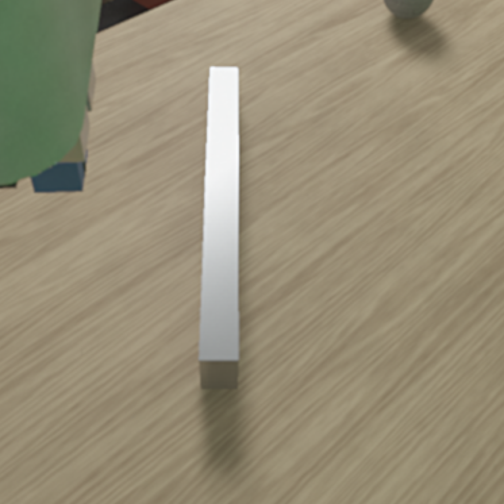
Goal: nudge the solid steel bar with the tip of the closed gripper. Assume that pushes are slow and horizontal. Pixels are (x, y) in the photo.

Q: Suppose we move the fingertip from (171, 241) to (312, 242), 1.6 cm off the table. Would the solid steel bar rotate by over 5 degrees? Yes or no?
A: Yes
